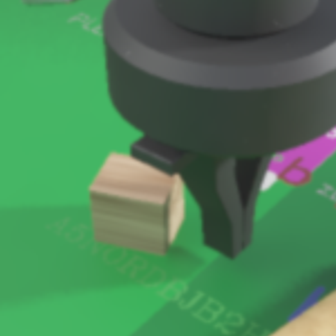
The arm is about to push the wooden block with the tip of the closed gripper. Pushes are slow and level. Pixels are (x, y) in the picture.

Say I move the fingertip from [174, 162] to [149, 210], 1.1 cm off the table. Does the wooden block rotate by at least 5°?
Yes
